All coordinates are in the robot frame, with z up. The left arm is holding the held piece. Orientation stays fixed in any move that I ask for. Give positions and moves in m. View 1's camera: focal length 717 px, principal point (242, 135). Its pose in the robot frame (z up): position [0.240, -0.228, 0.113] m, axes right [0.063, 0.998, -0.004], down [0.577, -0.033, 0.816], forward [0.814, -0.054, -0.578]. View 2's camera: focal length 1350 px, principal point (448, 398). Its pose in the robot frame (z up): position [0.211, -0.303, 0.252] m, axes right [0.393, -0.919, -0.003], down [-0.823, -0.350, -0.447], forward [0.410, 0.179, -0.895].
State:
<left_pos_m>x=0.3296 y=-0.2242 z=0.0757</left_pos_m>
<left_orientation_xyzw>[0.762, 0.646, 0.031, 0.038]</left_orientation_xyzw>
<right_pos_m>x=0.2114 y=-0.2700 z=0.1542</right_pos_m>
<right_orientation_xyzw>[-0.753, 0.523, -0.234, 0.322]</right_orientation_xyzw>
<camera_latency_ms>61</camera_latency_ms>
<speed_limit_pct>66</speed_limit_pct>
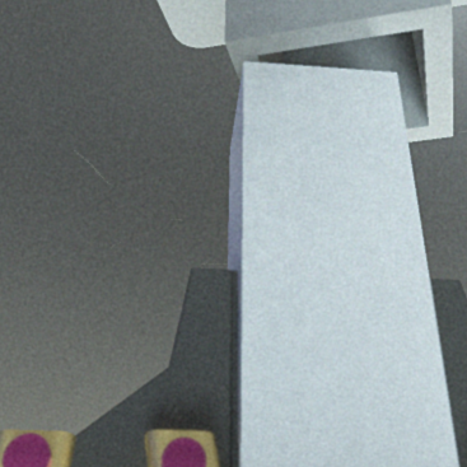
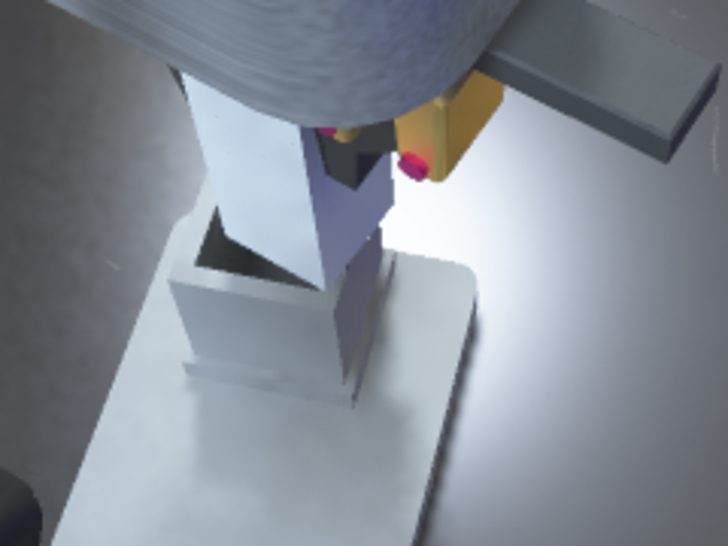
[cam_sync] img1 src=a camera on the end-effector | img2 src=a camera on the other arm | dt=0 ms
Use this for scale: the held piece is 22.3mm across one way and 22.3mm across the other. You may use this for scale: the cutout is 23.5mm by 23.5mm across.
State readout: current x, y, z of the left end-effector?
x=0.3296 y=-0.2242 z=0.0757
